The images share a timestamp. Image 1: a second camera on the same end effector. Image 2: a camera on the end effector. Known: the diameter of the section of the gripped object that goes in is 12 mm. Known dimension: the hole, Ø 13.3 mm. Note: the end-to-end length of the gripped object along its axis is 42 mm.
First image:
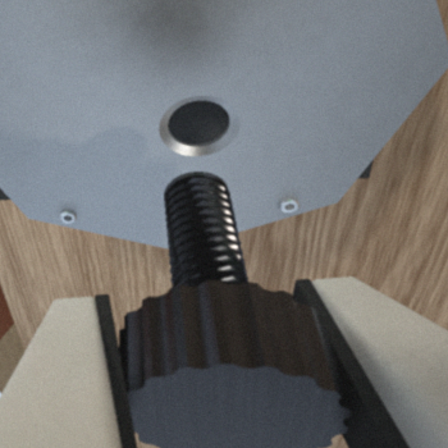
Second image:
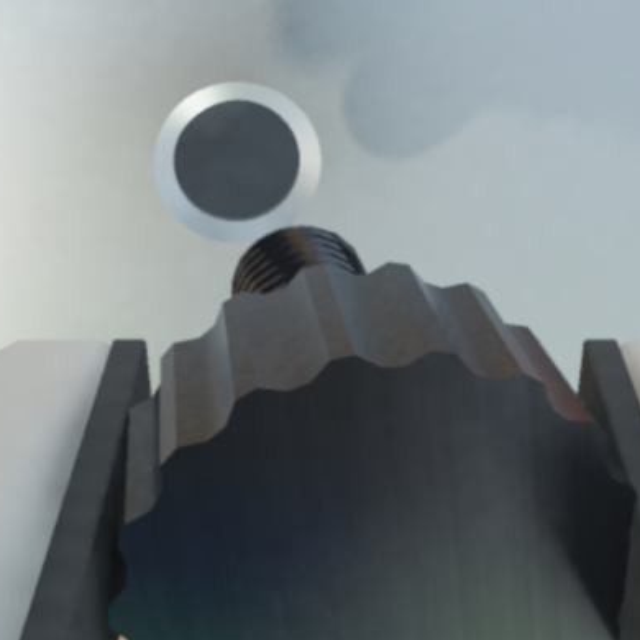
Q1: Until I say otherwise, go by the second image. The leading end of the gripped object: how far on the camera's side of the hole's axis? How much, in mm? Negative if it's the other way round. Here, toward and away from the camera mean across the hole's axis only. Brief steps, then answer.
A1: The second image: tip at (297, 286), hole at (237, 164)
The first image: tip at (195, 192), hole at (199, 127)
Let g be the gap along the axis, d the offset away from the second image's camera, and s the offset to the right in the second image
s ≈ 2.7 mm
In the second image it looks 11.3 mm out along the axis: 0.3 g + 0.95 d - 0.04 s = 11.3
In the first image it looks 12.0 mm out along the axis: 0.64 g - 0.77 d - 0.01 s = 12.0
Solving: g = 24.1 mm, d = 4.4 mm
So: -4.4
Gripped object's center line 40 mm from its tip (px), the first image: (227, 404)
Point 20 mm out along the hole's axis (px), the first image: (210, 191)
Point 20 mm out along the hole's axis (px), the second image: (252, 231)
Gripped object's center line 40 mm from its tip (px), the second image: (378, 570)
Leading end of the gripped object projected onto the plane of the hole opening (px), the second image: (272, 197)
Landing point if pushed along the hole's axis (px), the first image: (184, 113)
